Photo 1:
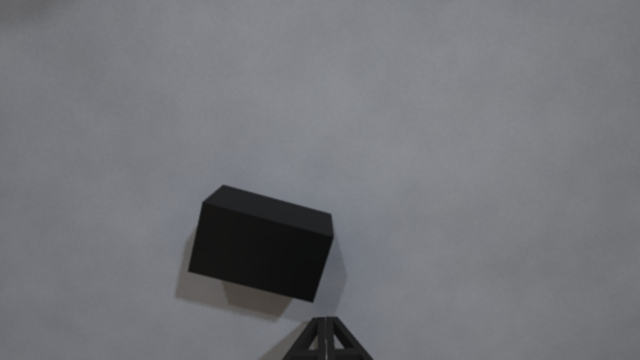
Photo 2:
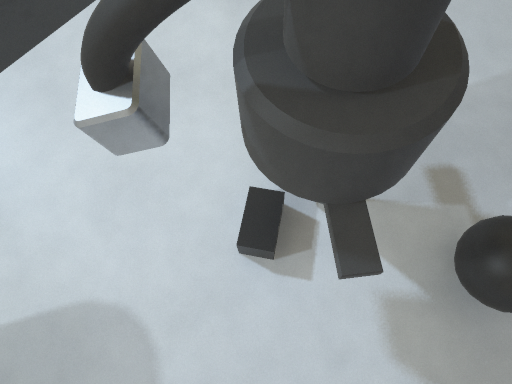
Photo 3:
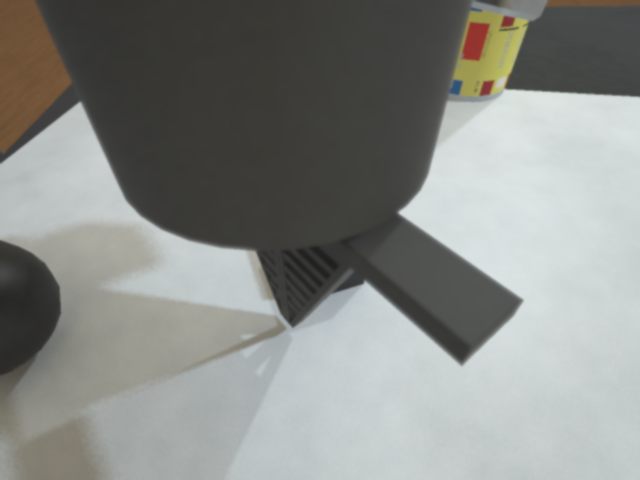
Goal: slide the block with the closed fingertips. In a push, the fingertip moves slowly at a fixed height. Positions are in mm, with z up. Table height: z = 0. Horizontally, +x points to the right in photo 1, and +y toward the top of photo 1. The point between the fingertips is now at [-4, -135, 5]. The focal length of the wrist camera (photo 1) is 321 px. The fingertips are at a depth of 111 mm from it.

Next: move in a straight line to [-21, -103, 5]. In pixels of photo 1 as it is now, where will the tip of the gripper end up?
[271, 237]

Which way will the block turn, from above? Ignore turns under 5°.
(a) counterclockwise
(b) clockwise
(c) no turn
a

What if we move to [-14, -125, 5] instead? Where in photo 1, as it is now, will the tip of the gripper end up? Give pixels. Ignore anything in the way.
[296, 297]

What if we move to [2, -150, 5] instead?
[340, 358]

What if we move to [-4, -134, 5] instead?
[326, 320]
